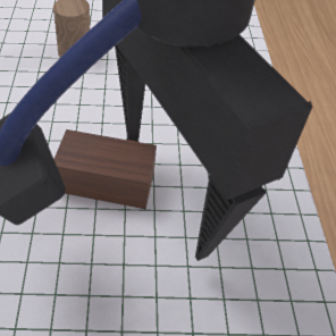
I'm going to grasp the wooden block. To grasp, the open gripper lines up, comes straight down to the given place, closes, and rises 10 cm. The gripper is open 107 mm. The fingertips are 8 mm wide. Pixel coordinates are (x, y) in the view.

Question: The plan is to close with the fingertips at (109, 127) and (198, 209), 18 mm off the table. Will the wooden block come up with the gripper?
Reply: No
